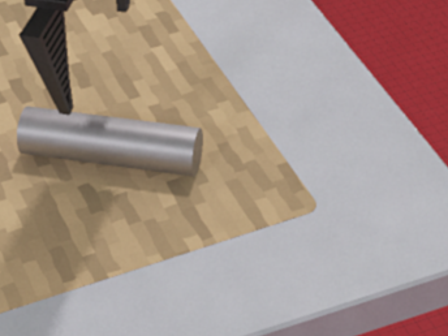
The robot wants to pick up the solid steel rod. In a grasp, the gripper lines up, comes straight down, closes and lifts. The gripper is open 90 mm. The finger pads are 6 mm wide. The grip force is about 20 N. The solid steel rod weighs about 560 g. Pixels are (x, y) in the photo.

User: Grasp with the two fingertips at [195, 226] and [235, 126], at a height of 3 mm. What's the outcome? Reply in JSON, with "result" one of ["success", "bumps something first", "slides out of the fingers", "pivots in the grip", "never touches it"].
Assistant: {"result": "never touches it"}
